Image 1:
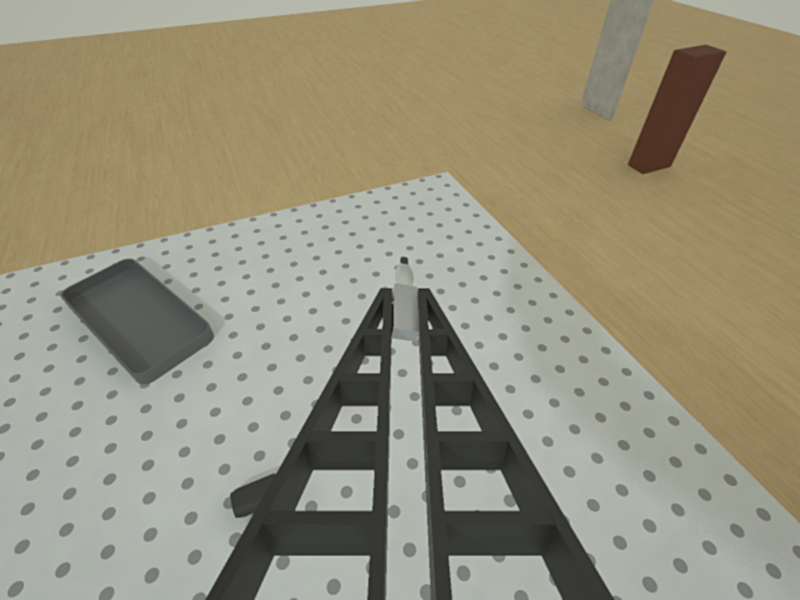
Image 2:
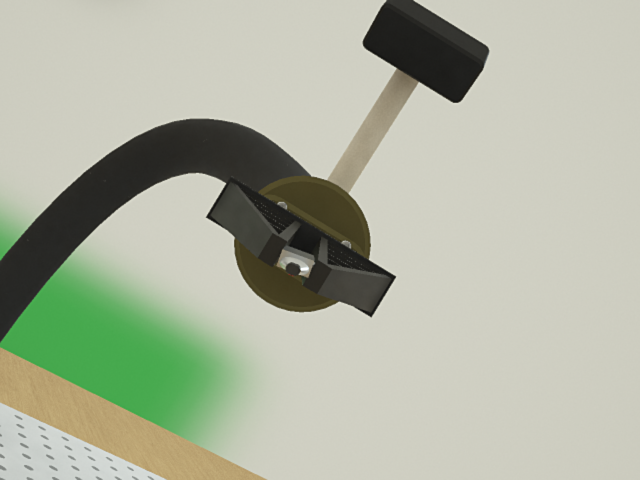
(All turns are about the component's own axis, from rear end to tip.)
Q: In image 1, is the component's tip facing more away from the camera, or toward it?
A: away
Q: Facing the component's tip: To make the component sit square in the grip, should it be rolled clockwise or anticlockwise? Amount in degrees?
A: 11° clockwise
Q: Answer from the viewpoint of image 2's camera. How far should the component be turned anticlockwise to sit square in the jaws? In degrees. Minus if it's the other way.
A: -11
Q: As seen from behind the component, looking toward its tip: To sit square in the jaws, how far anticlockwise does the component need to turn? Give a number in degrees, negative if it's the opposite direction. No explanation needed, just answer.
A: +11
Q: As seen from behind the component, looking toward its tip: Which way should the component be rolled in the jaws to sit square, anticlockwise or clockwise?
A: anticlockwise
